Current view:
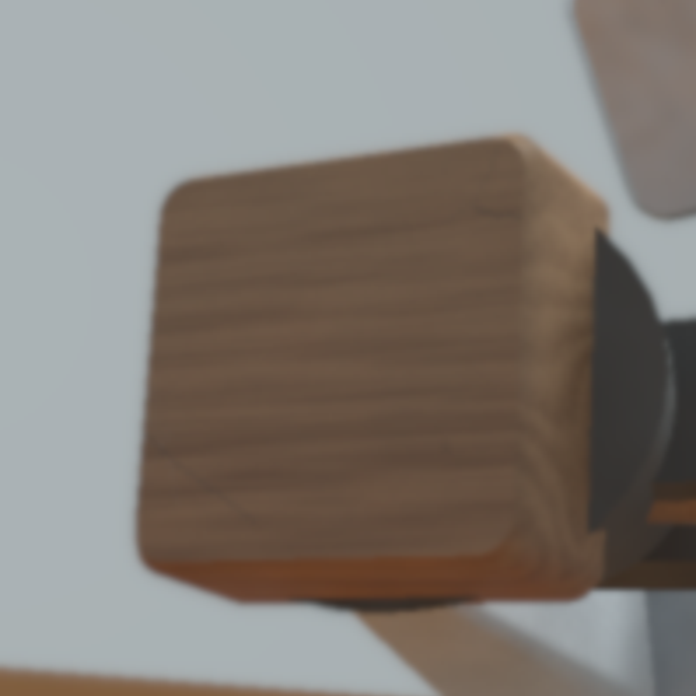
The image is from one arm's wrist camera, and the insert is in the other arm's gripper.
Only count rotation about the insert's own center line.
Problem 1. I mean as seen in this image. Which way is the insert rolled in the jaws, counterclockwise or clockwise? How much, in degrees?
clockwise, 6°
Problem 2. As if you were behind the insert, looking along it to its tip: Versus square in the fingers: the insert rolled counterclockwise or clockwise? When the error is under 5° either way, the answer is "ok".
counterclockwise
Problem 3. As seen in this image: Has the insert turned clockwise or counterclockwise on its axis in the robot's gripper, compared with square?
clockwise
